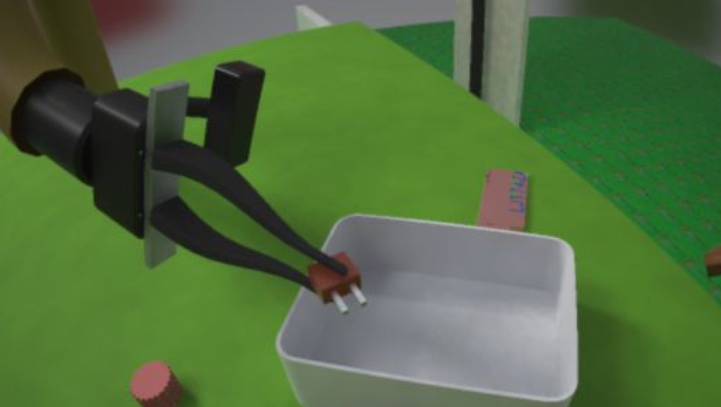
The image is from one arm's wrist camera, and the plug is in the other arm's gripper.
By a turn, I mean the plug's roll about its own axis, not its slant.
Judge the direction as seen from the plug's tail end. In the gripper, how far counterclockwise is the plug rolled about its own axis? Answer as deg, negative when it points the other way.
-21
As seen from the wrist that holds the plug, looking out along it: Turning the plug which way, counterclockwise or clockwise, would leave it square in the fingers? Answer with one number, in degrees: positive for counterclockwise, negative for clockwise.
21
